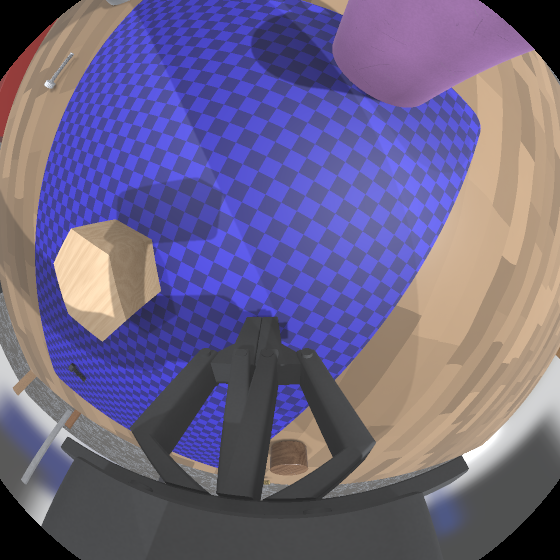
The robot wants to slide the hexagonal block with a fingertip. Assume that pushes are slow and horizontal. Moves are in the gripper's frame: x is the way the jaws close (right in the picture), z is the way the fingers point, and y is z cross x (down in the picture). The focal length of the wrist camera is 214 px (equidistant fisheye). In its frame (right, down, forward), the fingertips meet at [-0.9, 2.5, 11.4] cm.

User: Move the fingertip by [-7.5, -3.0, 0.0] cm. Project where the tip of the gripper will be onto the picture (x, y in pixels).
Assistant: [134, 278]

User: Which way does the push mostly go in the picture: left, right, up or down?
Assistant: left

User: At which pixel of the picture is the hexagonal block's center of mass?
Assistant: [105, 277]

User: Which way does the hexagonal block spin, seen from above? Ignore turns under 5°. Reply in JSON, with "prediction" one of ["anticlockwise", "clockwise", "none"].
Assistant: {"prediction": "none"}
